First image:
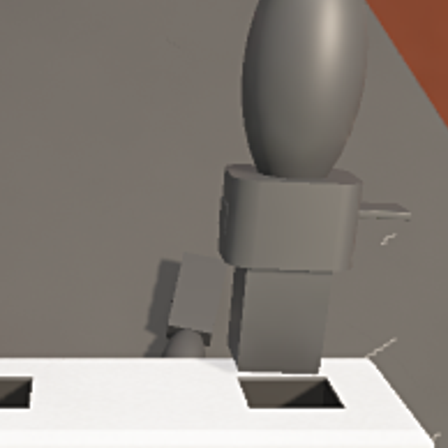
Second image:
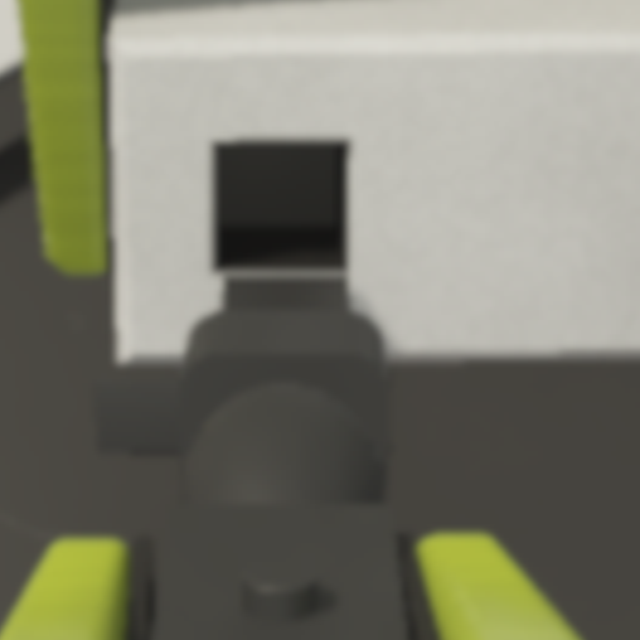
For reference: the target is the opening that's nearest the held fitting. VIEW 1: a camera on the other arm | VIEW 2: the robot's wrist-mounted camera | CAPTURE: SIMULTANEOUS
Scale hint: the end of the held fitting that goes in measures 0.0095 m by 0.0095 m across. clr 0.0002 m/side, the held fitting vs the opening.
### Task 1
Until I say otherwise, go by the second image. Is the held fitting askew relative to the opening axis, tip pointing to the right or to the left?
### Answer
Right

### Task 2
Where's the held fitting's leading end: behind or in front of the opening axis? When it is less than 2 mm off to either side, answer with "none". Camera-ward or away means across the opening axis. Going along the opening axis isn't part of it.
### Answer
Behind

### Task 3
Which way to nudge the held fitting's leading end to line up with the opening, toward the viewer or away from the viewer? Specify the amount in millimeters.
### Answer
Toward, 10 mm
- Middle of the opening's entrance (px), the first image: (289, 392)
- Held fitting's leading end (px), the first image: (271, 361)
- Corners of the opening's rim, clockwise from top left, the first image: (238, 377), (325, 377), (343, 407), (250, 408)
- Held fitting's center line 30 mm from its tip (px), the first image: (301, 95)
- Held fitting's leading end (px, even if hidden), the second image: (286, 334)
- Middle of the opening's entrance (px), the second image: (280, 206)
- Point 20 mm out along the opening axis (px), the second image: (290, 286)
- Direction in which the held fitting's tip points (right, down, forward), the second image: [0.03, -0.39, 0.92]
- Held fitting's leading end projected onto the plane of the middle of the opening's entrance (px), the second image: (285, 332)
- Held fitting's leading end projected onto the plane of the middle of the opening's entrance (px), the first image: (271, 363)

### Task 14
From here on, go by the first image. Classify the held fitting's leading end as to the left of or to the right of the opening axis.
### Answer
Left

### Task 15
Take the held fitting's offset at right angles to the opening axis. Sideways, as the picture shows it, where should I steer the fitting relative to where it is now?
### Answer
Further right
